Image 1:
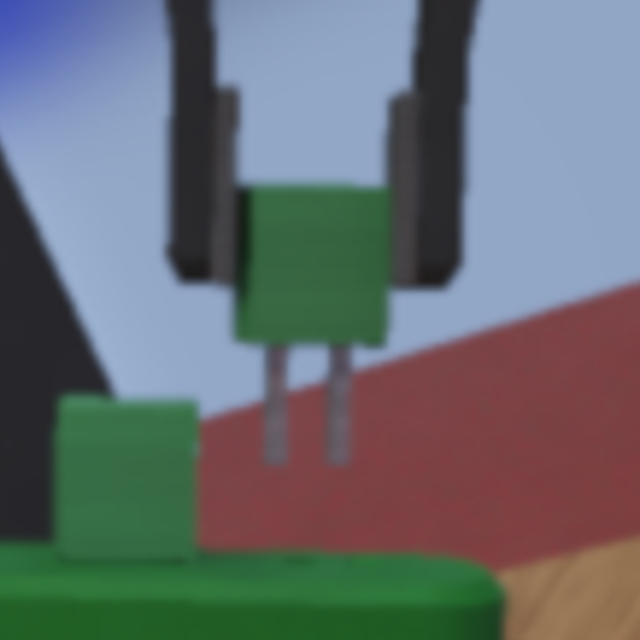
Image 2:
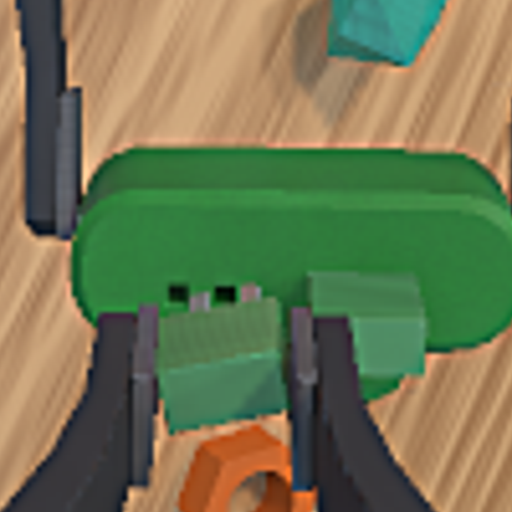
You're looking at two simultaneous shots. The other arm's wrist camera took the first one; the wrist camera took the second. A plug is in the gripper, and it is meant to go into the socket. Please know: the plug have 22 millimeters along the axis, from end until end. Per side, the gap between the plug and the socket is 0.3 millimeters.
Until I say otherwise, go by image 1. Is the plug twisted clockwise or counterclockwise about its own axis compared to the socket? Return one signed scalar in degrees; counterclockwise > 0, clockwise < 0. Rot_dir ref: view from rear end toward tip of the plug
13
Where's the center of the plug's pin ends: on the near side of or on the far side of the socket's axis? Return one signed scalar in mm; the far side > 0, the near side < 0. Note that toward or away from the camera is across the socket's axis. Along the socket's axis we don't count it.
-3.6
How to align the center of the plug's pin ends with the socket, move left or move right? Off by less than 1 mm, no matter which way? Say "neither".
Right
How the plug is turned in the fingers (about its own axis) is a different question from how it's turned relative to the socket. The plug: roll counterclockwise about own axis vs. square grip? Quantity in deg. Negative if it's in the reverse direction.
13
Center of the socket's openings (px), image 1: x=332, y=561
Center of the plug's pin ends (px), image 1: x=305, y=464
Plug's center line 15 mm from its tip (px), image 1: x=310, y=275
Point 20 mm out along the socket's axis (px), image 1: x=339, y=316
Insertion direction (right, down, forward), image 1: [-0.02, 1.00, 0.07]
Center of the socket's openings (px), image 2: x=200, y=296
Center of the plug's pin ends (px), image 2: x=225, y=296
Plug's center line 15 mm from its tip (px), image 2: x=223, y=359
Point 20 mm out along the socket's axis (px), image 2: x=195, y=378
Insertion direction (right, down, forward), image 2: [-0.02, -0.27, 0.96]
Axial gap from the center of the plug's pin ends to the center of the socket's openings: 8.4 mm
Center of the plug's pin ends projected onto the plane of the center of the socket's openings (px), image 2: x=225, y=265
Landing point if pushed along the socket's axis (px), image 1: x=302, y=568
